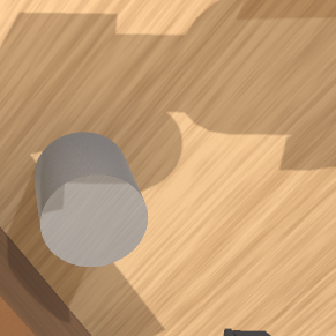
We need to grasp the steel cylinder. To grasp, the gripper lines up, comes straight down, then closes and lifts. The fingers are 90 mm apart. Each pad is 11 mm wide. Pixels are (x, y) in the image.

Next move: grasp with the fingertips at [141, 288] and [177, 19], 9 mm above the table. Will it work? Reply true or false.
false
